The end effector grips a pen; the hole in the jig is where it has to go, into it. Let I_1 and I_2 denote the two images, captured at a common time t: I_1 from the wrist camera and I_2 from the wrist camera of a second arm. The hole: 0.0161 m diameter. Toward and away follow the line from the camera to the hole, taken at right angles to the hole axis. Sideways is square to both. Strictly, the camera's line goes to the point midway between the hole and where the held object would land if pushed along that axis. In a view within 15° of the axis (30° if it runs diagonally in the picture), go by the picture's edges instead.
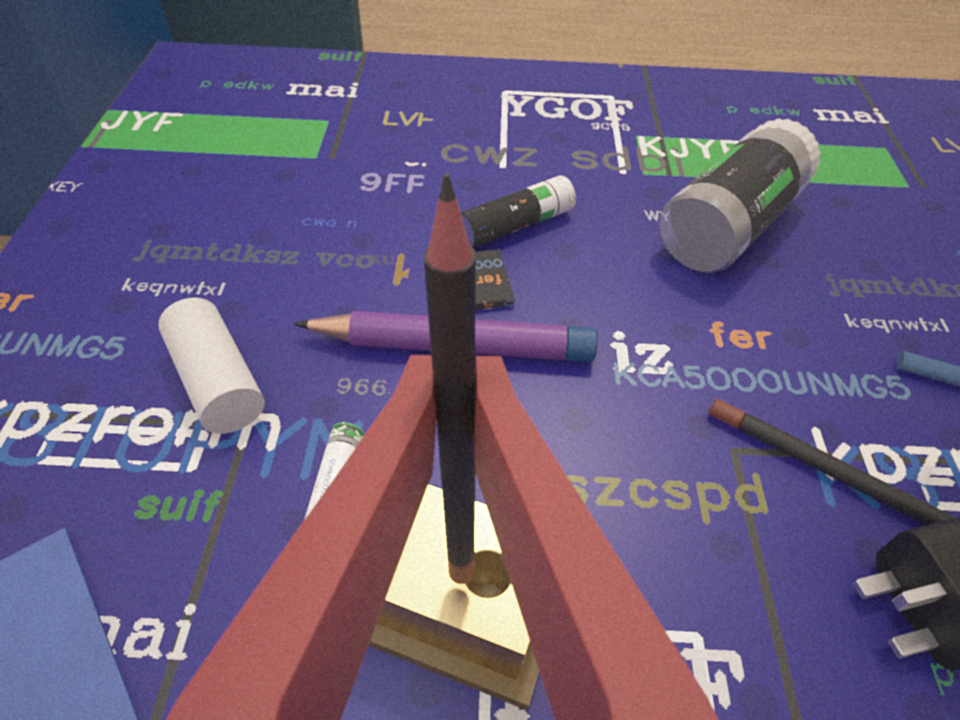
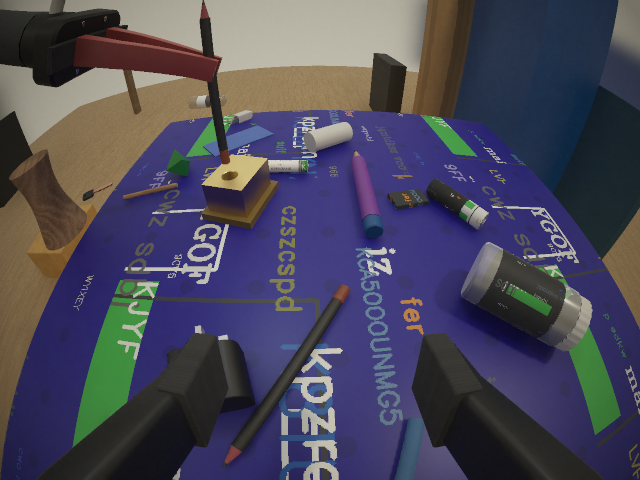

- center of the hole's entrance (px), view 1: [487, 573]
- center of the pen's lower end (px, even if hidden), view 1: [461, 572]
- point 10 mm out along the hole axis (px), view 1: [488, 561]
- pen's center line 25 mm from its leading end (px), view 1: [460, 539]
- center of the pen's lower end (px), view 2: [226, 162]
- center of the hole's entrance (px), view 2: [229, 175]
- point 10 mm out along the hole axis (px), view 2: [227, 166]
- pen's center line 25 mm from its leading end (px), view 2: [221, 139]
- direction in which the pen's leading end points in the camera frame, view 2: [-0.01, 0.71, 0.70]
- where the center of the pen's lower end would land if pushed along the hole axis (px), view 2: [227, 170]
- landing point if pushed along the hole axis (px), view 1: [461, 583]

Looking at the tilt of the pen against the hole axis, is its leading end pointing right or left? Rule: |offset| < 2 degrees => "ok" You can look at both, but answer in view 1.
ok

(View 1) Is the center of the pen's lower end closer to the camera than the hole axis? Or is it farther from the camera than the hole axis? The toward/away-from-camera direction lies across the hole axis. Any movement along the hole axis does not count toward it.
closer

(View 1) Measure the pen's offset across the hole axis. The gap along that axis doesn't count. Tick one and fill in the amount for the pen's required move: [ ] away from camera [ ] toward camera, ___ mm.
Away from camera, 4 mm
